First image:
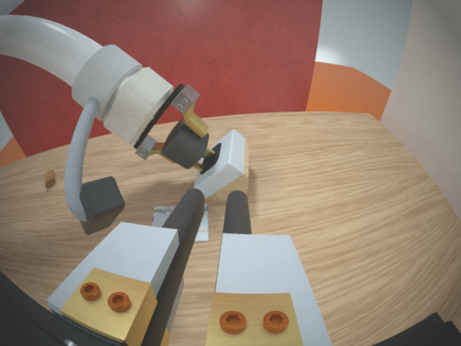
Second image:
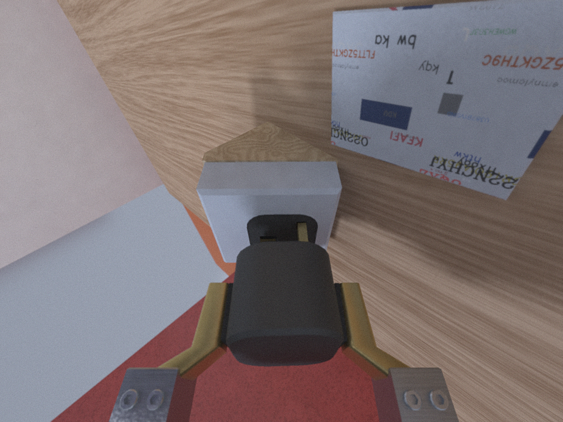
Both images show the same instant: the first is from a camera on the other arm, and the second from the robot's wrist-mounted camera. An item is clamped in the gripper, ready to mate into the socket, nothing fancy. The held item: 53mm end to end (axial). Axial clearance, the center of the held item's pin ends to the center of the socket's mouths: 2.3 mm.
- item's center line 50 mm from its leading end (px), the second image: (285,345)
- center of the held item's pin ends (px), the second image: (282,240)

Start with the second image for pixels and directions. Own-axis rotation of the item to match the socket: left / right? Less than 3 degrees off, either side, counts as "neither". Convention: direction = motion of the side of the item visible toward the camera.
neither

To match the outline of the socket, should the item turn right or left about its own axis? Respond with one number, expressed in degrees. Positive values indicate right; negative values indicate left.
0
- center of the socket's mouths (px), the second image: (282,238)

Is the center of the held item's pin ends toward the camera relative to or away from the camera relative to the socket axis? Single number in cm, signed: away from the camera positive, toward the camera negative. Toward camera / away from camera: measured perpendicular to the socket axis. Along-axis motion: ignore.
-0.21

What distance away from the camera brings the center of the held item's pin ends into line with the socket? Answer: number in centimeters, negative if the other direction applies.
0.21
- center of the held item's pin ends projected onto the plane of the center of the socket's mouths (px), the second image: (282,236)
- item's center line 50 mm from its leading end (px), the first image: (173,135)
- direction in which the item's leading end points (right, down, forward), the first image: [0.73, 0.47, 0.49]
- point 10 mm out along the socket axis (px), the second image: (282,255)
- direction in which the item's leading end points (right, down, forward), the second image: [-0.03, -0.72, 0.69]
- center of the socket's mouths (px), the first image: (210,158)
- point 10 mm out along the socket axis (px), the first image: (204,153)

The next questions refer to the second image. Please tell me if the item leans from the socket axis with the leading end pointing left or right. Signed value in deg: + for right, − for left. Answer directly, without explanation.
-1
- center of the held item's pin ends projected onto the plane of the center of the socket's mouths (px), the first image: (210,159)

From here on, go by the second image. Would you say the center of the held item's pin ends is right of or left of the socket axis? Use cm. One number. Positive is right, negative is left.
0.00
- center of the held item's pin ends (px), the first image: (208,158)

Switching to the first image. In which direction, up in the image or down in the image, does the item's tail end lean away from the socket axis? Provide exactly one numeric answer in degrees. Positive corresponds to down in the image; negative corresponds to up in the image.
3
